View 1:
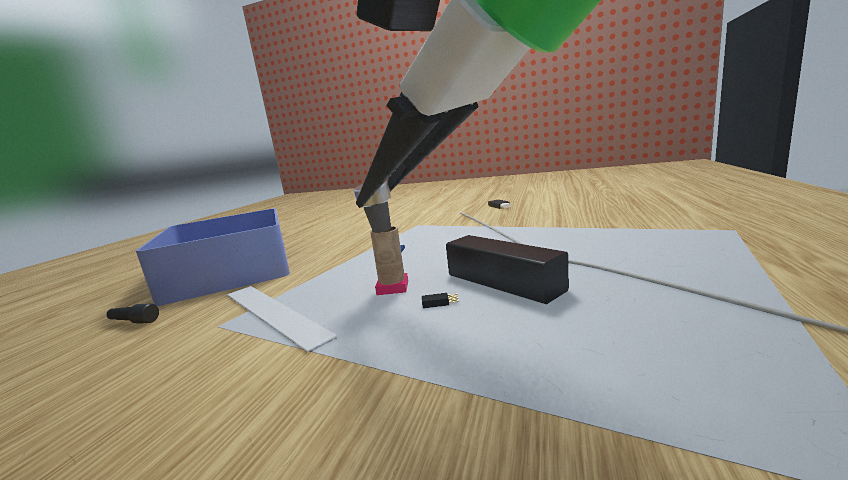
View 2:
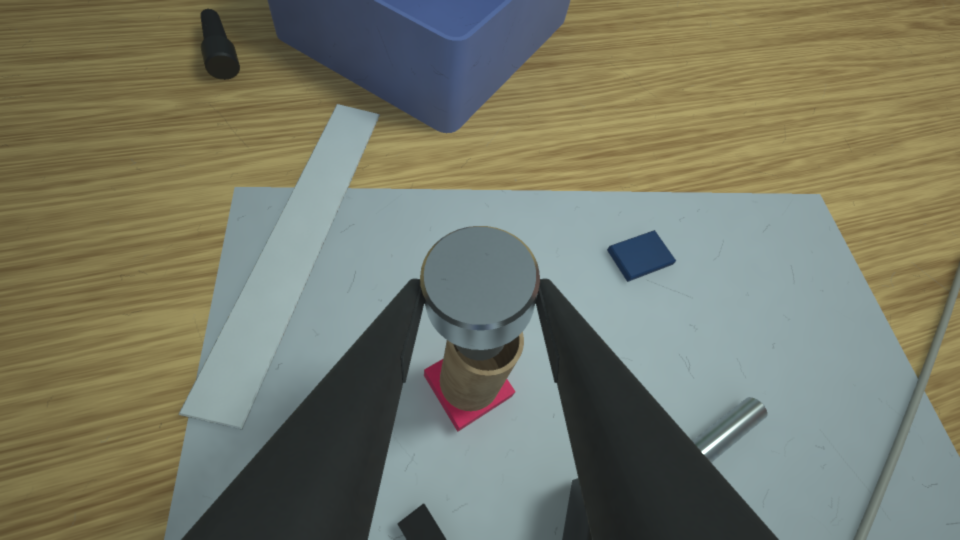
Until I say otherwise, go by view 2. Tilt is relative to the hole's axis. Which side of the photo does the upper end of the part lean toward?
The left.
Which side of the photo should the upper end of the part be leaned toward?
The right.
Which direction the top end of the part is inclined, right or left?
It is inclined to the left.
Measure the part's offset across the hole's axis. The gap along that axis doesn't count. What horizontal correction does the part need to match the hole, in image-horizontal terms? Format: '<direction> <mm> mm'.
right 2.1 mm
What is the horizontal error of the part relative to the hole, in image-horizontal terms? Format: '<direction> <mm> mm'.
left 2.1 mm
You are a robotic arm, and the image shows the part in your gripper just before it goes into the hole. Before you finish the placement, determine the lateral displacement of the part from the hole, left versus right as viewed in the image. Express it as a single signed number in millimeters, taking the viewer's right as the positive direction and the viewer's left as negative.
-2.1 mm
